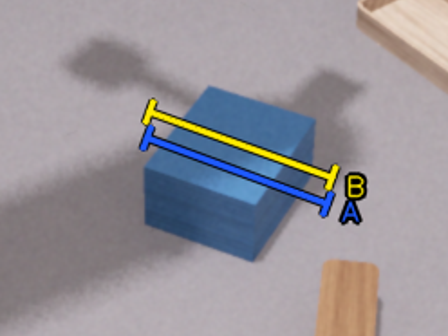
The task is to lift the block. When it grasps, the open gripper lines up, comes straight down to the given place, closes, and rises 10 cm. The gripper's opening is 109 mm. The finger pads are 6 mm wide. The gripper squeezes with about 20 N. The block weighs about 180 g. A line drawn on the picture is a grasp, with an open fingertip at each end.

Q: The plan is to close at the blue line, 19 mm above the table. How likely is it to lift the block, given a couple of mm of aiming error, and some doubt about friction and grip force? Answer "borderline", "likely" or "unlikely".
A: likely
